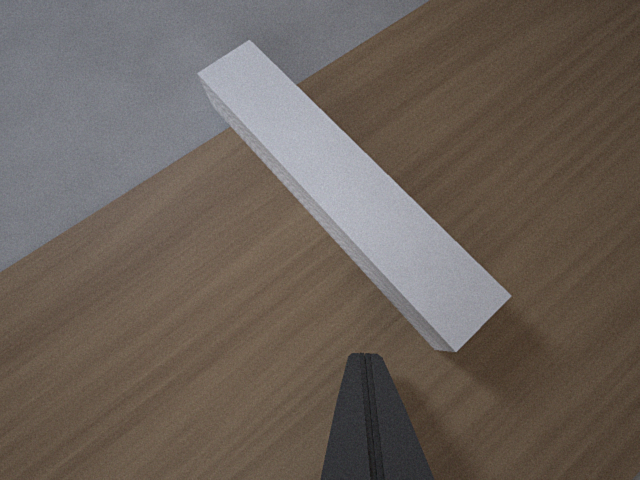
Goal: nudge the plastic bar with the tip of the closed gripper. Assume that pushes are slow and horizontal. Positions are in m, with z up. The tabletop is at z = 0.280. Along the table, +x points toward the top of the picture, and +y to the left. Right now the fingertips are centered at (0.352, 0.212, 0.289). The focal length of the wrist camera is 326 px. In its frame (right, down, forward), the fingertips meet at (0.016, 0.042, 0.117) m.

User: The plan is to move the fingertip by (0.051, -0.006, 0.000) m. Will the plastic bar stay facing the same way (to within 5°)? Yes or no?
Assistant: No
